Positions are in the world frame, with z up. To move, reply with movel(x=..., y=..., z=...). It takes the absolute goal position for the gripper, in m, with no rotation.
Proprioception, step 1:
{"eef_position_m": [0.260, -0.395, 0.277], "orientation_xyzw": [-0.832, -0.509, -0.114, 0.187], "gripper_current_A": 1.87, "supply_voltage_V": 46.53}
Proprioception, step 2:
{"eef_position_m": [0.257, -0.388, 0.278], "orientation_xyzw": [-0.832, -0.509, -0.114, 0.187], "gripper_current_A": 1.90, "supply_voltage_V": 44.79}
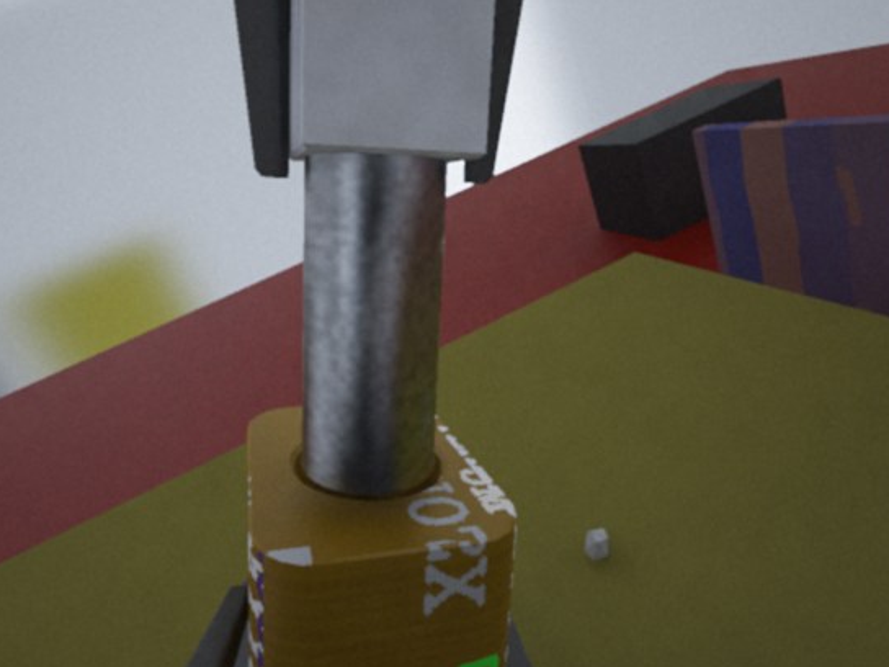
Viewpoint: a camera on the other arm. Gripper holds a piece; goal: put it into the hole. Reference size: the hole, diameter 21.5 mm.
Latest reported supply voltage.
44.79 V
